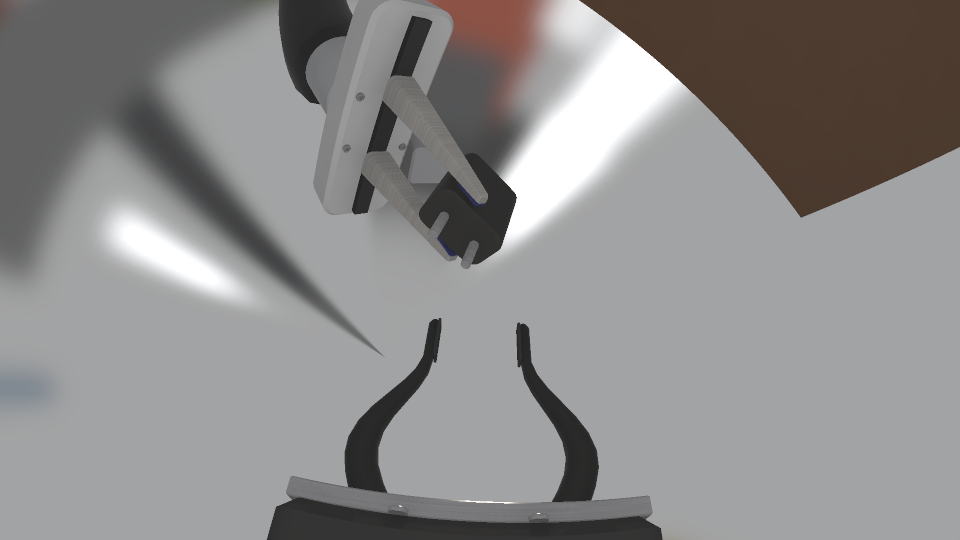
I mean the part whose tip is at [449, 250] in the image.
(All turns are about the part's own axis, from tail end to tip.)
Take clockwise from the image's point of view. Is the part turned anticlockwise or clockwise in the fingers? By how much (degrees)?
21 degrees clockwise
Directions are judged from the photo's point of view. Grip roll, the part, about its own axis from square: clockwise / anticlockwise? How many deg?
21 degrees clockwise
